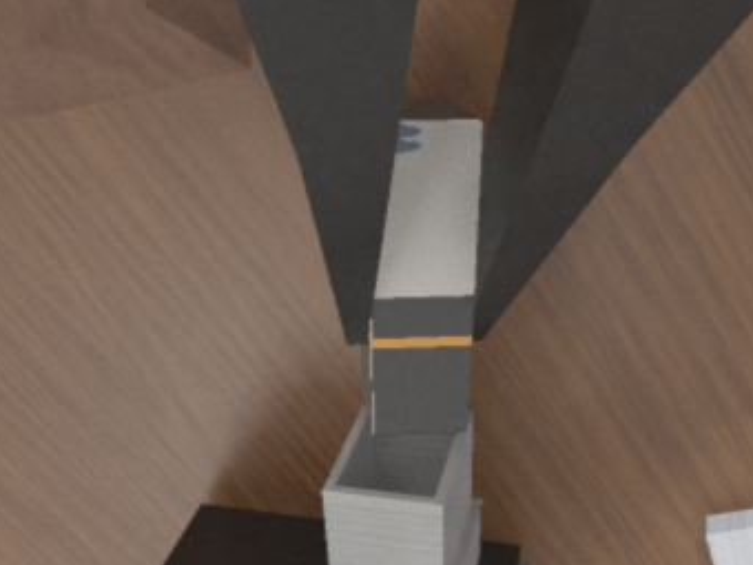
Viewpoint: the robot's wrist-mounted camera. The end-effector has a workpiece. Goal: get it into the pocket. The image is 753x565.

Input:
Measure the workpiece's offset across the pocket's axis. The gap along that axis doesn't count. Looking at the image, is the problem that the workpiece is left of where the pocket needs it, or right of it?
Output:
It's right of it.

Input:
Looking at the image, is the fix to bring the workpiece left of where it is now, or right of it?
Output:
The fix is to bring it left.

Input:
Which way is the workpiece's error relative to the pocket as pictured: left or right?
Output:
Right

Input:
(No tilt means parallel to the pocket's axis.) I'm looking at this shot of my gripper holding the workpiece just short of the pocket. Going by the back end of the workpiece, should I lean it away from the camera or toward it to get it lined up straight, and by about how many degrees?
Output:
Toward the camera, 9°

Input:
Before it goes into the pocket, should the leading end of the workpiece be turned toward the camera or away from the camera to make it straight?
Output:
away

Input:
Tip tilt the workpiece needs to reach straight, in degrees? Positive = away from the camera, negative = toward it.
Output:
+9°

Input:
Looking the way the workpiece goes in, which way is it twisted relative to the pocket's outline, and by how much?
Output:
Counterclockwise, 20°

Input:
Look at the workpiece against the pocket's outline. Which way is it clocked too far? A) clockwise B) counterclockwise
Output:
B

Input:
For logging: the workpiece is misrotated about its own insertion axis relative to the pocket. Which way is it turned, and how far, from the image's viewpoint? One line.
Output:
counterclockwise 20 degrees

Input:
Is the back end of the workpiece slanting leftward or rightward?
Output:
It slants rightward.
